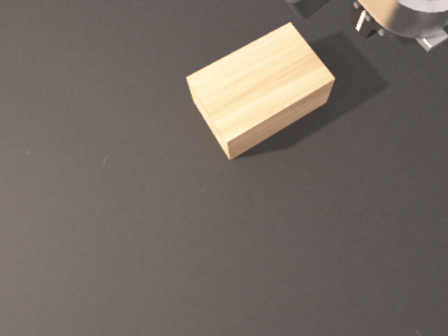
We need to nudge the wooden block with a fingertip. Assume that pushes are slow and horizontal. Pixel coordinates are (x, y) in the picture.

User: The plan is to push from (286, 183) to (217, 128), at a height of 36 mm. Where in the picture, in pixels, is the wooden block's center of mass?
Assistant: (260, 90)

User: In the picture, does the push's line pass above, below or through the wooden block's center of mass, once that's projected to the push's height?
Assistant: Below it

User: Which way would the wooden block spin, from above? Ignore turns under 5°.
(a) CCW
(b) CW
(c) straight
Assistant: b
